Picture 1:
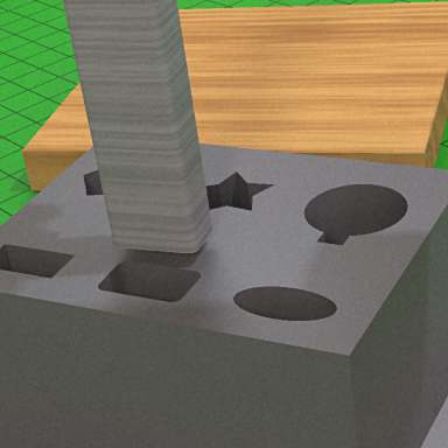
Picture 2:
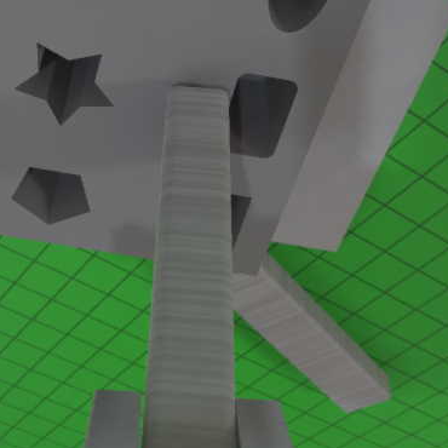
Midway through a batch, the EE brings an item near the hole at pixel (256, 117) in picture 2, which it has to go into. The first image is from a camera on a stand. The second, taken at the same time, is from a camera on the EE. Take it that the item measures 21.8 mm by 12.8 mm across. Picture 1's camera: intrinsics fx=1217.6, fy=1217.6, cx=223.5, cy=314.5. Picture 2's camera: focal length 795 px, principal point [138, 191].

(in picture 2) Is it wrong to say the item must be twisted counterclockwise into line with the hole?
Yes
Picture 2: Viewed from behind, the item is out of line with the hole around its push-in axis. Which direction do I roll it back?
Clockwise
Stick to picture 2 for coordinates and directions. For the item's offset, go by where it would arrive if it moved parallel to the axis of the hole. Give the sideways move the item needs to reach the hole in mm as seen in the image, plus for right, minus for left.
+13.5 mm
